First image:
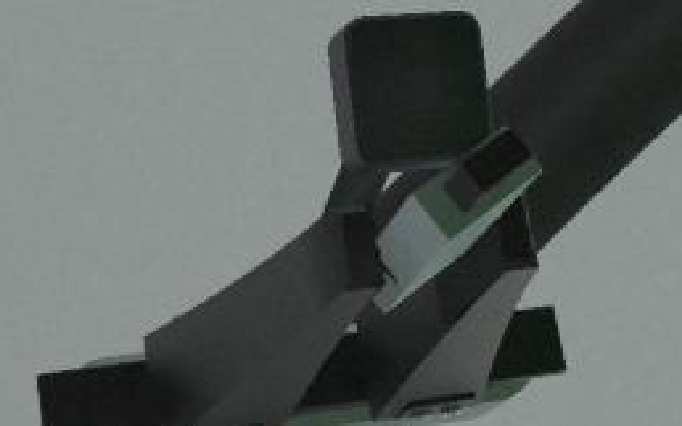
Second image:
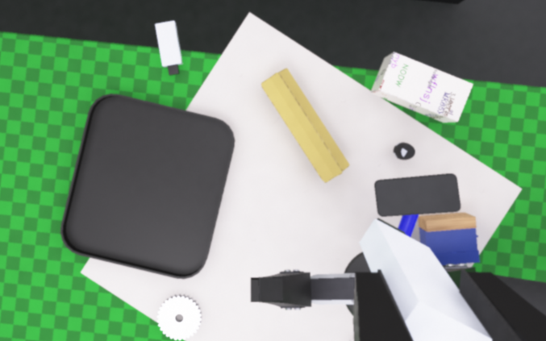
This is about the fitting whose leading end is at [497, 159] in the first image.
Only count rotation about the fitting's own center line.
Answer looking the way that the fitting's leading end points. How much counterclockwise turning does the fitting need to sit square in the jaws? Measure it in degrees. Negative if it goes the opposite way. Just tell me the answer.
29.2
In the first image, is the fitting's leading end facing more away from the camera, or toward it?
toward
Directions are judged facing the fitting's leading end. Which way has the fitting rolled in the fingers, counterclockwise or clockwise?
counterclockwise
